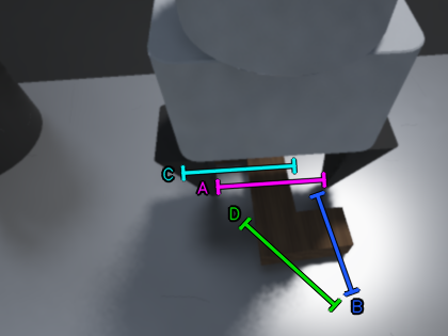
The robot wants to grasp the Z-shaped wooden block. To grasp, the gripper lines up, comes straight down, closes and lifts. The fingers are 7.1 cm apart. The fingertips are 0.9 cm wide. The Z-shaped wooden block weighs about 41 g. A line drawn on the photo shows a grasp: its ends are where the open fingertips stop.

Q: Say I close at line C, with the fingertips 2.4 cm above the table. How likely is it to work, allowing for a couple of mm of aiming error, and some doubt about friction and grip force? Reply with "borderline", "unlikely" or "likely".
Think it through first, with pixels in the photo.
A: Open fingertips: [183, 173] and [294, 165]
Way in: clear.
Between the pads: nothing. They close 0.7 cm short of it.
Answer: unlikely
